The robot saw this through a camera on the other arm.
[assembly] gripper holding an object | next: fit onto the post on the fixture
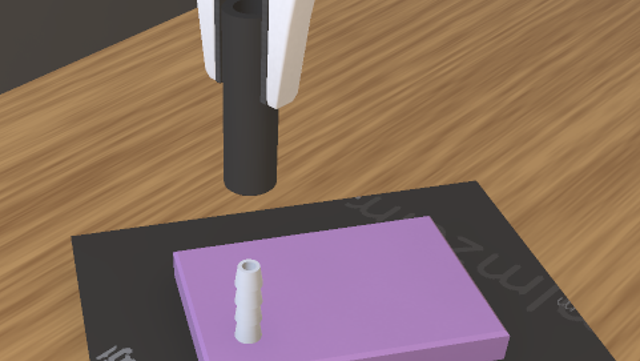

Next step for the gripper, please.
It's lined up and straight, so slide it straight on.
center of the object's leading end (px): x=250, y=182
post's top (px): x=248, y=266
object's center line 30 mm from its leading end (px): x=251, y=24
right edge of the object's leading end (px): x=276, y=182
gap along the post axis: 19 mm
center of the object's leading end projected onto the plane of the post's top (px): x=249, y=265
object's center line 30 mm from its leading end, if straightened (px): x=251, y=24
